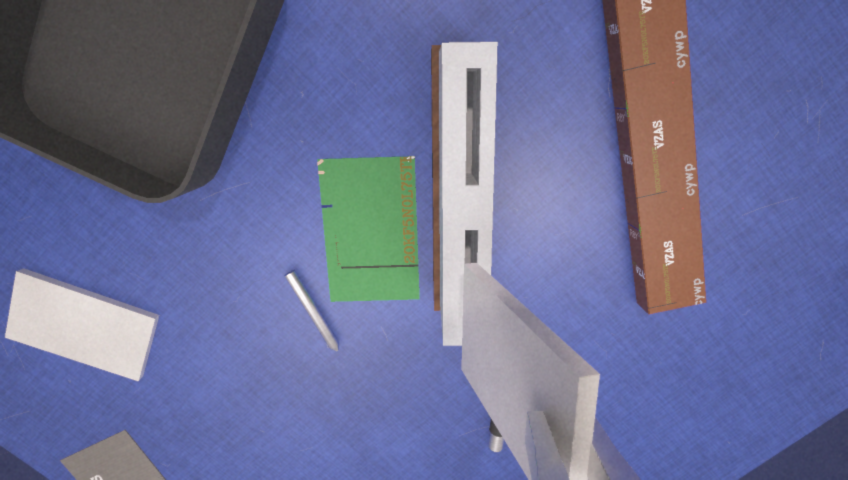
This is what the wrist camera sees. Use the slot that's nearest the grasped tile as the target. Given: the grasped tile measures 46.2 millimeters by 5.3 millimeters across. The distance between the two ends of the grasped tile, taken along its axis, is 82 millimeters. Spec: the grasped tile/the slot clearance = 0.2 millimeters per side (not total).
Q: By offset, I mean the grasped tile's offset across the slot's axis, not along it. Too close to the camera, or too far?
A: Too far.

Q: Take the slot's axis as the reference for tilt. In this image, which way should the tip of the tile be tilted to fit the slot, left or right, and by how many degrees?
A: Right, 14 degrees

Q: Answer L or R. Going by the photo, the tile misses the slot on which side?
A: L

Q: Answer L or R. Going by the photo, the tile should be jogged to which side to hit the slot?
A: R

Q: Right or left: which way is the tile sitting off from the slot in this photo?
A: left
